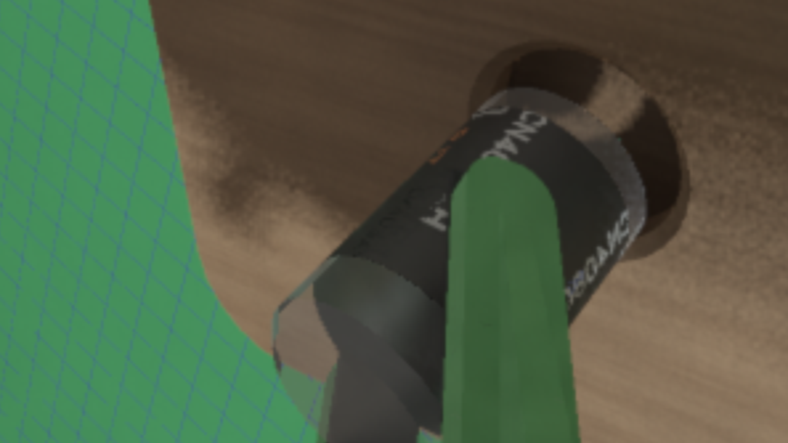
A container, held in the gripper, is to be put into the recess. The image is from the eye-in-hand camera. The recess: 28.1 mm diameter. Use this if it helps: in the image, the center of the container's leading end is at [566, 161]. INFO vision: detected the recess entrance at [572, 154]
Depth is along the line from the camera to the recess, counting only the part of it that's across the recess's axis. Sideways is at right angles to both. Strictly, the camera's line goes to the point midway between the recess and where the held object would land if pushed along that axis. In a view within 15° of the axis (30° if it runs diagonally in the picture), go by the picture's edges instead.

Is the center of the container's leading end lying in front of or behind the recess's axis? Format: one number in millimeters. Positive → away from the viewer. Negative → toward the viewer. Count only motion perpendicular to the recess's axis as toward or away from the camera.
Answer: 0

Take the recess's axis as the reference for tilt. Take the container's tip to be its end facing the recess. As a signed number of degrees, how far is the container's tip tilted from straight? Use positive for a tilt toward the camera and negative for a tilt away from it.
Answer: +7.6°

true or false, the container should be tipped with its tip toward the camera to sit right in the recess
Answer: false

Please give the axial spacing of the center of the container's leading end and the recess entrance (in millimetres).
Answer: 2 mm

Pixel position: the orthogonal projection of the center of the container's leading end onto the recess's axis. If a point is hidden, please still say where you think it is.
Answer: [566, 160]

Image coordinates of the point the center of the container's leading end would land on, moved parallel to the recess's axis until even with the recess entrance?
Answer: [572, 155]

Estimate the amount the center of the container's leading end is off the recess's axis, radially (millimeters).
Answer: 0 mm
